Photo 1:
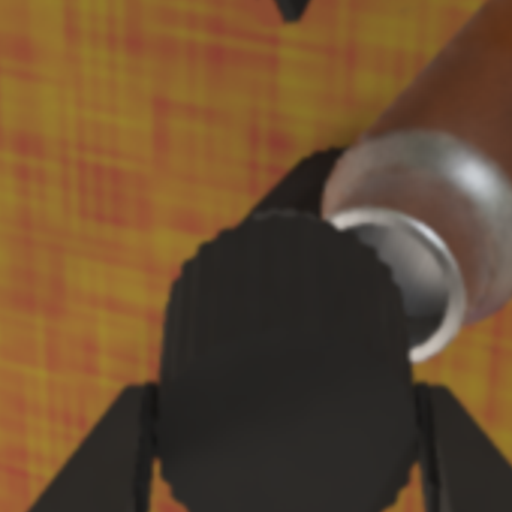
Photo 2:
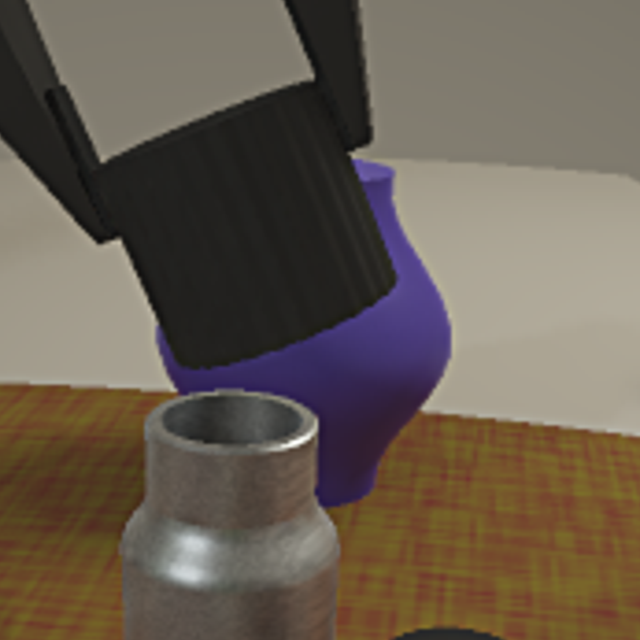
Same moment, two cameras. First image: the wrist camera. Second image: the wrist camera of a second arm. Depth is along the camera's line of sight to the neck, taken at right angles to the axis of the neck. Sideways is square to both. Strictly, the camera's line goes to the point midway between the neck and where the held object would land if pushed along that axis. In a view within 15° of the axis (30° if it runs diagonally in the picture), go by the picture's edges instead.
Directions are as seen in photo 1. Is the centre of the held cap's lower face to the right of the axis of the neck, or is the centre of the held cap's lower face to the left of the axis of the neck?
Left
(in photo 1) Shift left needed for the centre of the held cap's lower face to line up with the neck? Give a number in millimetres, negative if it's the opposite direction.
-7
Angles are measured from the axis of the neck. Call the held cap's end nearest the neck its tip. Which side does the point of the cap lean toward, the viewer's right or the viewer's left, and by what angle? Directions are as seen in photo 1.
The viewer's left, 19°
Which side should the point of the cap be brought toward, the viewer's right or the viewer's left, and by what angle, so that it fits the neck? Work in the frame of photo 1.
The viewer's right, 19°
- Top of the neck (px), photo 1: (379, 289)
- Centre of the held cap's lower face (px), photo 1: (285, 321)
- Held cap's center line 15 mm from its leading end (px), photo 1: (285, 387)
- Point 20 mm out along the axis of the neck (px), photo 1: (320, 365)
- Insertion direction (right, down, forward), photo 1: [0.39, -0.45, 0.80]
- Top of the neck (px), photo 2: (231, 418)
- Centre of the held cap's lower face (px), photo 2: (286, 318)
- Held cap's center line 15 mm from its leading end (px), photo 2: (239, 207)
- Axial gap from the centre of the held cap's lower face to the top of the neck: 14 mm
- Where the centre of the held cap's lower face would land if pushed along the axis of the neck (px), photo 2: (282, 426)
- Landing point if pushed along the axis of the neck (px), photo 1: (329, 268)
